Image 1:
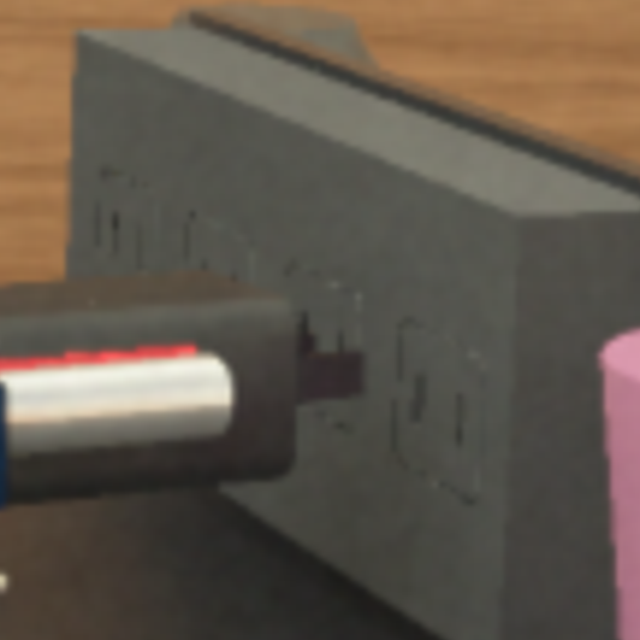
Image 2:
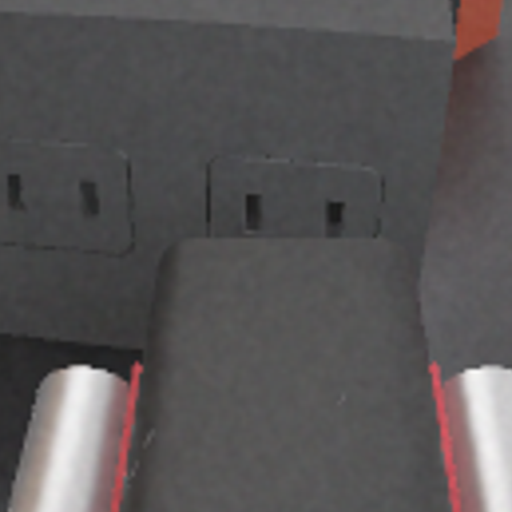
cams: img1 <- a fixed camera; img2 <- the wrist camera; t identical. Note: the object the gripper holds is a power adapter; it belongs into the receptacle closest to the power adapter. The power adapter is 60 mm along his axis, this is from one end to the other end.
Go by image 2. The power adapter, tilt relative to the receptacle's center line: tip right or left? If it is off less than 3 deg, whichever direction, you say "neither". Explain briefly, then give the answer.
Tip at [285, 241]
30 mm back along its center line: [285, 404]
If it were straight, that would be at [262, 403]
The difference has a component of 23.2 px right
At about 8.9 px/mm, that's 23.2 / 8.9 = 2.6 mm
Its rear end leans asin(2.6 / 30) = 5° that way, so its tip points left
Answer: left
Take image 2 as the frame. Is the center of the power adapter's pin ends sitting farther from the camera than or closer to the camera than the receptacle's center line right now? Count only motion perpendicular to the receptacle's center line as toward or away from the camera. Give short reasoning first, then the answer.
Image 2: tip at [285, 241], receptacle at [292, 218]
Image 1: tip at [339, 364], receptacle at [438, 409]
Let g be the gap along the axis, d the offset away from image 2's camera, and s the offset to the right in image 2
s ≈ -0.6 mm
In image 2 it looks 3.3 mm out along the axis: 0.59 g + 0.8 d = 3.3
In image 1 it looks 13.1 mm out along the axis: 0.89 g + 0.15 d - 0.42 s = 13.1
Solving: g = 15.7 mm, d = -7.4 mm
Answer: closer
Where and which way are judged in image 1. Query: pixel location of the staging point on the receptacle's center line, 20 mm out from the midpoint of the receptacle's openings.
[309, 418]
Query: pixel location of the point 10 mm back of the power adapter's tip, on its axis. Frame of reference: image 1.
[276, 369]
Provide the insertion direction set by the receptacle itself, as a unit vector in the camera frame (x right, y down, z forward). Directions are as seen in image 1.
[0.93, 0.00, 0.38]
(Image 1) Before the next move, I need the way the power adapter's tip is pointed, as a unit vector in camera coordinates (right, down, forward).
[0.89, -0.01, 0.46]
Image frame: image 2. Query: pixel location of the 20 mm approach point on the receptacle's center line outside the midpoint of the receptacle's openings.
[281, 303]
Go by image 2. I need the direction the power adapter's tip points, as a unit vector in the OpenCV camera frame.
[0.00, -0.58, 0.82]
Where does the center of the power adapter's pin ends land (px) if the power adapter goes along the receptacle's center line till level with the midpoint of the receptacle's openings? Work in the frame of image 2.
[294, 178]
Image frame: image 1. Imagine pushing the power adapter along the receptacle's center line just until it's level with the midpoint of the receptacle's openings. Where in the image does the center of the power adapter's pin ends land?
[440, 357]
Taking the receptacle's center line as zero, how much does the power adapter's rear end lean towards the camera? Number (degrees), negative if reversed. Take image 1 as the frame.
5
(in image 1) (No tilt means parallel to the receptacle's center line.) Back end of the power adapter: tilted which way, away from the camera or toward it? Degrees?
Toward the camera, 5°
